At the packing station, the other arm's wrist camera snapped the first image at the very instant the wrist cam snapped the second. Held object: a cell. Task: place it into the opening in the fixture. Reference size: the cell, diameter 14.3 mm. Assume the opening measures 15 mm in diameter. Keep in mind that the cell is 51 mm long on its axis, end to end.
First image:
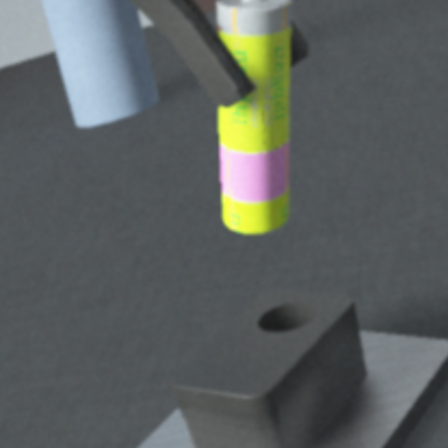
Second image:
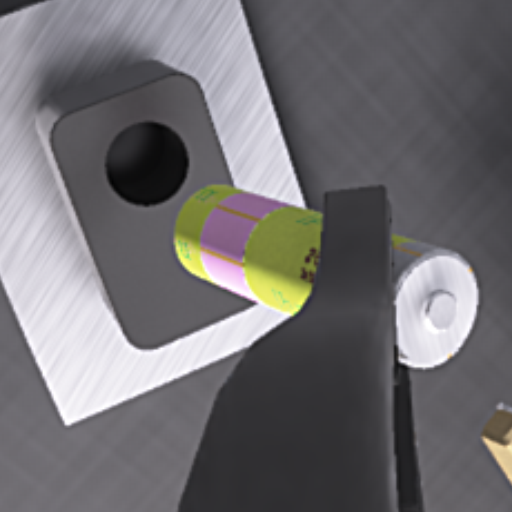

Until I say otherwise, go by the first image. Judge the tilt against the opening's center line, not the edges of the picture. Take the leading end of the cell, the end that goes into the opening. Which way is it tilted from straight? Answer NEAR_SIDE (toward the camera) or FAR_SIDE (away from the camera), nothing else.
FAR_SIDE

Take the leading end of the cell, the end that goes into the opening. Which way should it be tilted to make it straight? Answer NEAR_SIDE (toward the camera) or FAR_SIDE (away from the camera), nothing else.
NEAR_SIDE

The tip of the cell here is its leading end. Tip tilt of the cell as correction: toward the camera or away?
As correction, the tip should be tilted 12° toward the camera.

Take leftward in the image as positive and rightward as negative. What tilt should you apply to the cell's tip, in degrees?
-10°

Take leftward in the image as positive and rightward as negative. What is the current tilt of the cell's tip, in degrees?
10°

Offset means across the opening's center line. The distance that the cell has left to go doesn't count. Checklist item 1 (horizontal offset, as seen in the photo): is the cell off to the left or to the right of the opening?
Left

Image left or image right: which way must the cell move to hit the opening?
Image right

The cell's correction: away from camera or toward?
Away from the camera.

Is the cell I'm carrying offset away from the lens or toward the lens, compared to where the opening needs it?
It's offset toward the lens.
